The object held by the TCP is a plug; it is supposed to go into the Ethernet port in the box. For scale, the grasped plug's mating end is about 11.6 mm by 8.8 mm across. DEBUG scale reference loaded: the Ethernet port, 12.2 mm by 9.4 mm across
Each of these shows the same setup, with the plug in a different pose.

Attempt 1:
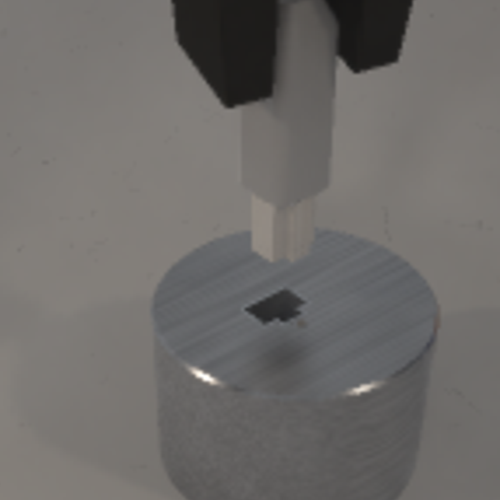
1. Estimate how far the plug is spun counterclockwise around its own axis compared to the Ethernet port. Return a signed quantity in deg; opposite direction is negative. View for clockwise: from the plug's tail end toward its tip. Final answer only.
0
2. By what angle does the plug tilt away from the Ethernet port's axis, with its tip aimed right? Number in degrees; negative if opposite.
0
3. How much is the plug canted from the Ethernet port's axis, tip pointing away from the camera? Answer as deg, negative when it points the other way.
1
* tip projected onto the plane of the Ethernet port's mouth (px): (281, 301)
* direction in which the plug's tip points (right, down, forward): [0.04, 0.73, 0.68]

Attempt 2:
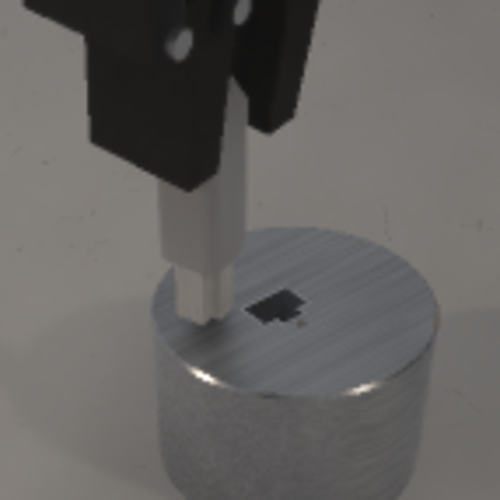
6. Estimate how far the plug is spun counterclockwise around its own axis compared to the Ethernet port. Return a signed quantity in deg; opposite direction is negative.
20
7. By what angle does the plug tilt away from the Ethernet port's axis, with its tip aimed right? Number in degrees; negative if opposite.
0
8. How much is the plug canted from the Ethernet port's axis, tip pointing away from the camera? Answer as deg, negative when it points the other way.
4
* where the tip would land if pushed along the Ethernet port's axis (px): (205, 318)
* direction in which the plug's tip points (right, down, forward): [0.03, 0.69, 0.72]

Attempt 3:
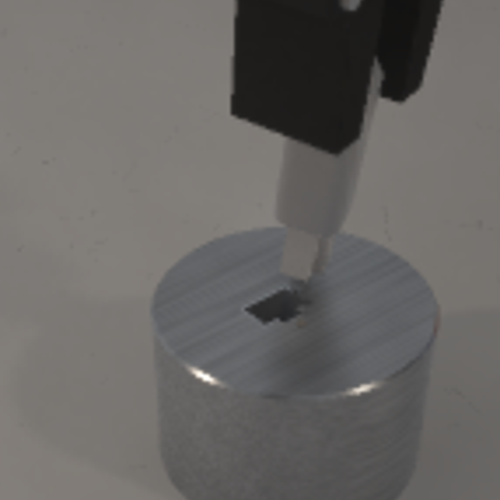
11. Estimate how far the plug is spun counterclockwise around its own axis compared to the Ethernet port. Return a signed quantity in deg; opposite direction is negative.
29
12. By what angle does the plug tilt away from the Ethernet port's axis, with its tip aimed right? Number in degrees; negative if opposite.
-6
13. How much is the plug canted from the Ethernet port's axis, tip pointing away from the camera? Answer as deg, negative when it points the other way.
10
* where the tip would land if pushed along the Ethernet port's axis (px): (301, 277)
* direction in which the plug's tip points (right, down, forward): [-0.06, 0.60, 0.80]

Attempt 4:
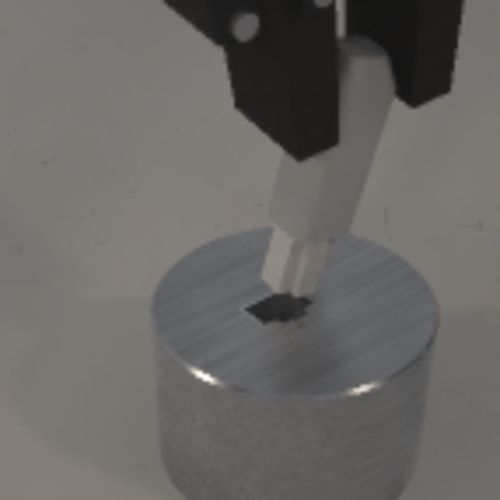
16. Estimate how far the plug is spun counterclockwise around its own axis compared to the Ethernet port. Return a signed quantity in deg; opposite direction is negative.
-7
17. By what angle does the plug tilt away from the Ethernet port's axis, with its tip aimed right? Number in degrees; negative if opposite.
-12
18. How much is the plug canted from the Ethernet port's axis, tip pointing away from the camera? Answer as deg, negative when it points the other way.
-2
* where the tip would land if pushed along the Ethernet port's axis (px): (289, 293)
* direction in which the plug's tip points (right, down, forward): [-0.18, 0.73, 0.66]

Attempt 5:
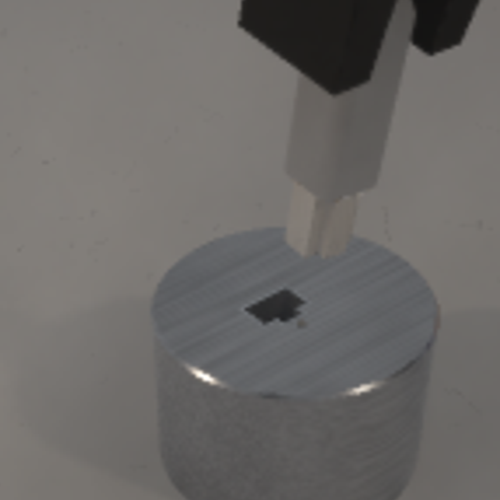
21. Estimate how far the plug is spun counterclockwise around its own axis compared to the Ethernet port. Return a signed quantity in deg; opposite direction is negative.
-4
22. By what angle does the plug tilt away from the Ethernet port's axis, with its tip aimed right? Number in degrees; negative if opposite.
-6
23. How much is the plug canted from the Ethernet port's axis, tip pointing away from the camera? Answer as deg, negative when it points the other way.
1
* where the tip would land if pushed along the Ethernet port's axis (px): (311, 330)
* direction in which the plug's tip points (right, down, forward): [-0.08, 0.72, 0.69]

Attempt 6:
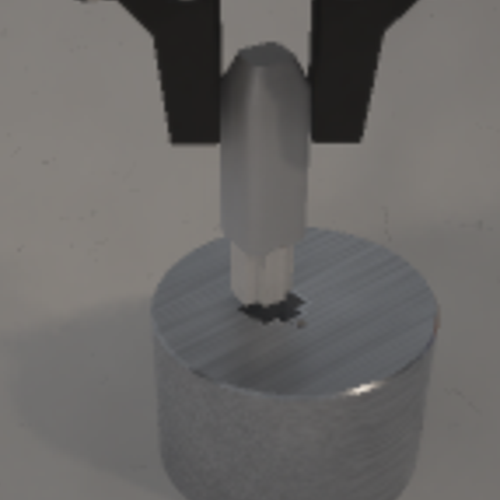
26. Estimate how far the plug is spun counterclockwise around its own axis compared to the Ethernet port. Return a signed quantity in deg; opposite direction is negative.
-11
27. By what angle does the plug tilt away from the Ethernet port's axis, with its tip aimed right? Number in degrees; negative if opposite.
0
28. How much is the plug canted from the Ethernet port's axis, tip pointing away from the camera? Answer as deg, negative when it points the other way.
0
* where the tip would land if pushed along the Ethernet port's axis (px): (261, 298)
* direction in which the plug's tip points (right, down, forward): [0.03, 0.74, 0.68]

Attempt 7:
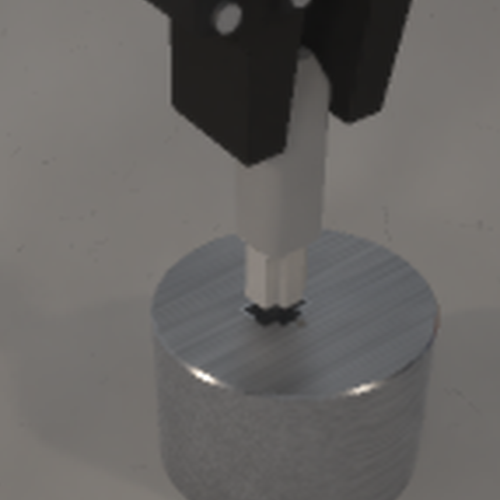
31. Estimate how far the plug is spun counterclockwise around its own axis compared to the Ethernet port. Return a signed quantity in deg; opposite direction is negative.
0
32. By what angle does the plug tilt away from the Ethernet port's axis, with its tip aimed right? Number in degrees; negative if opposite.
0
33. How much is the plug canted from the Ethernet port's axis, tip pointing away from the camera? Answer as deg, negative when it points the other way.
0
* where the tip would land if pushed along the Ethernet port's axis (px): (275, 305)
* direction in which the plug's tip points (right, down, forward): [0.03, 0.74, 0.68]

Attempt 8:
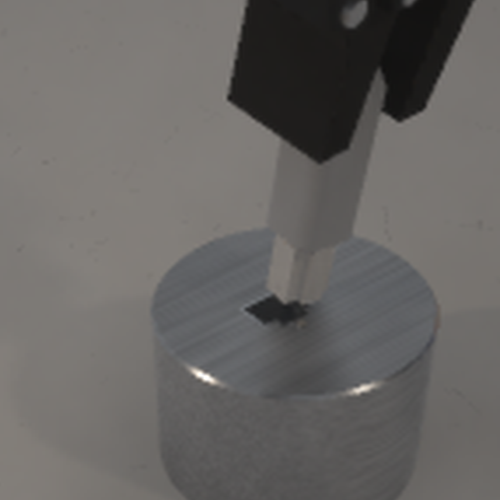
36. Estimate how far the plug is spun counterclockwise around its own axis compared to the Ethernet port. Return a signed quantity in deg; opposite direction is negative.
-4
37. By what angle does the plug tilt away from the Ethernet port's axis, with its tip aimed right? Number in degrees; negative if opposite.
-7
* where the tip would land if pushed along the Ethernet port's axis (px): (295, 304)
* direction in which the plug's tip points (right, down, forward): [-0.10, 0.73, 0.67]
